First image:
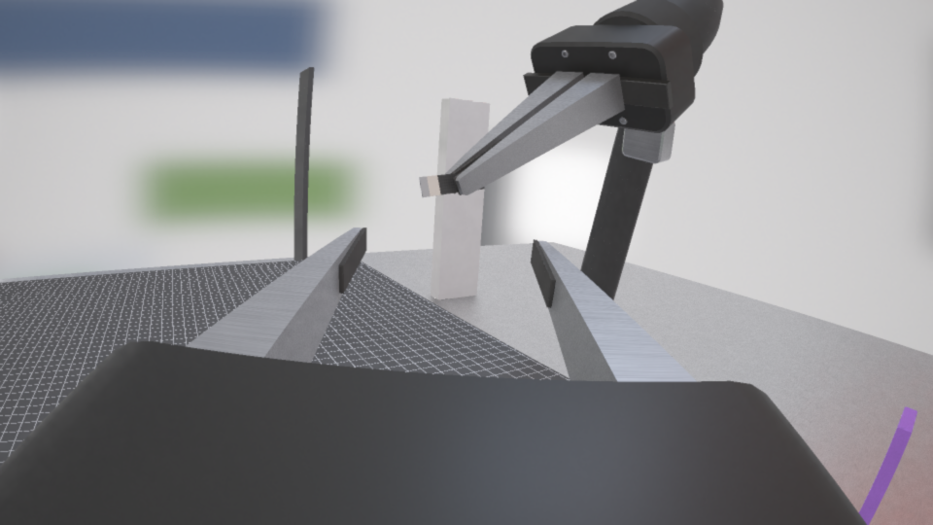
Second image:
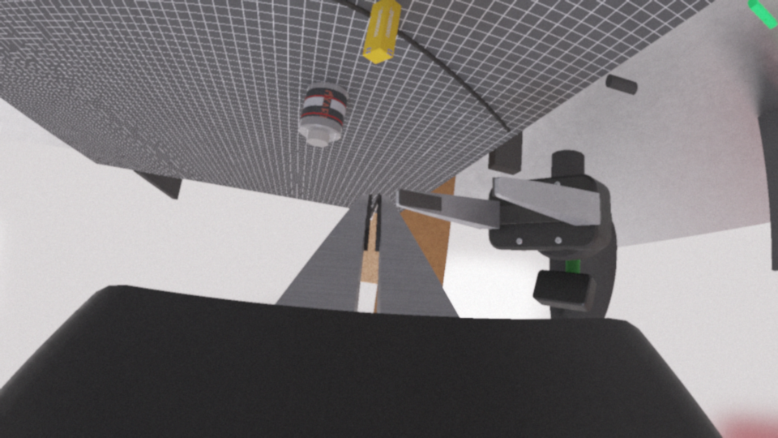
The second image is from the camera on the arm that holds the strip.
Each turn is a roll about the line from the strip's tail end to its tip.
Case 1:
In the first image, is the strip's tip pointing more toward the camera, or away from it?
toward

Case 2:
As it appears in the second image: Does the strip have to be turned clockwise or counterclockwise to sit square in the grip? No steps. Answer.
counterclockwise

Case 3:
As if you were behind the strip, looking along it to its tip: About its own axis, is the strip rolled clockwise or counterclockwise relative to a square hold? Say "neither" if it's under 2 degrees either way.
clockwise
